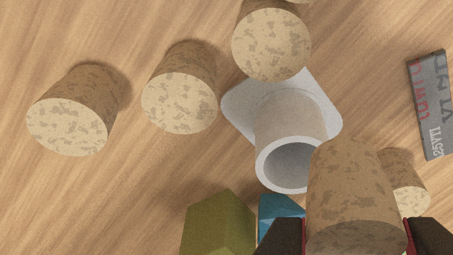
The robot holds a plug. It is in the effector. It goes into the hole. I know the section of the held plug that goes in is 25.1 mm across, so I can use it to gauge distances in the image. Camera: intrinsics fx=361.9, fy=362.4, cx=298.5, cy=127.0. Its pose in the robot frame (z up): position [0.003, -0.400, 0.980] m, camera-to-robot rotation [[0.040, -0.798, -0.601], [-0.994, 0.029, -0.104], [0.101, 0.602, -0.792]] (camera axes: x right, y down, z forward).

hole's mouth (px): (295, 166)
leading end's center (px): (343, 159)
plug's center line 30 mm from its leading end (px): (356, 246)
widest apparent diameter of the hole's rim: 63 px
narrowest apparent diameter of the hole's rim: 46 px
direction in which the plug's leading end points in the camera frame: [-0.02, -0.69, 0.73]
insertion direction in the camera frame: [-0.10, -0.60, 0.79]
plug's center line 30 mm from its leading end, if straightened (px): (366, 239)
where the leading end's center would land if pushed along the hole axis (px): (330, 116)

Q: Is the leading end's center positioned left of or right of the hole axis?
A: right

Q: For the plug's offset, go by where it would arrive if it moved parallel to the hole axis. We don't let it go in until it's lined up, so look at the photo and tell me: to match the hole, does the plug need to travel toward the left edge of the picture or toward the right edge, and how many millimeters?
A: Toward the left edge, 17.5 mm

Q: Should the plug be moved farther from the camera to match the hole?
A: Yes

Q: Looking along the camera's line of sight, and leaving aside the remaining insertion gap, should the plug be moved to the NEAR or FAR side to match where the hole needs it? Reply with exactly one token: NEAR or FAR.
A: FAR

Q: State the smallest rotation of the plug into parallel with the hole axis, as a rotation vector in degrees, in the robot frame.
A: [4, 6, 0]

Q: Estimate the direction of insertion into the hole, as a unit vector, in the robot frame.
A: [0.00, 0.00, -1.00]

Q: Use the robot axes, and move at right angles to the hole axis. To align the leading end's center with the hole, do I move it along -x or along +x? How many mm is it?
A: -x, 25.1 mm

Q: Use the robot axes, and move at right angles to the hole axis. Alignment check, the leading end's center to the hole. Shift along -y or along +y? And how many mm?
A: +y, 12.4 mm

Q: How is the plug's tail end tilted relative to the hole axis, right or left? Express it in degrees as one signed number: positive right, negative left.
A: -6

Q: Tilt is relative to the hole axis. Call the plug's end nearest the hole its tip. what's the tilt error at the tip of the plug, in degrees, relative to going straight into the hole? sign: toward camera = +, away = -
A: +5°

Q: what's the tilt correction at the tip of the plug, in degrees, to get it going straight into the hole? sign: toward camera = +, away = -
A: -5°

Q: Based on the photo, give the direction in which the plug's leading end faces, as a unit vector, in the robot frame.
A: [0.11, -0.07, -0.99]
